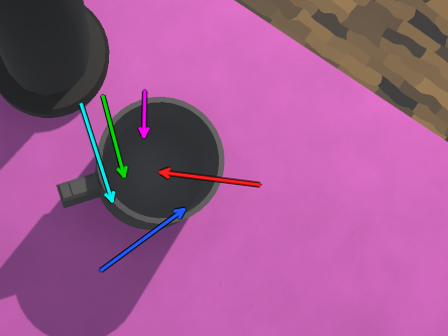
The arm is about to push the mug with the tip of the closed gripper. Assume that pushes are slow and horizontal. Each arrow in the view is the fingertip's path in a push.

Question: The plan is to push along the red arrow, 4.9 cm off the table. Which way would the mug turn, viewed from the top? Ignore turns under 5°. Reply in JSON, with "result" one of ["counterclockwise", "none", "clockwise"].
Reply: {"result": "none"}
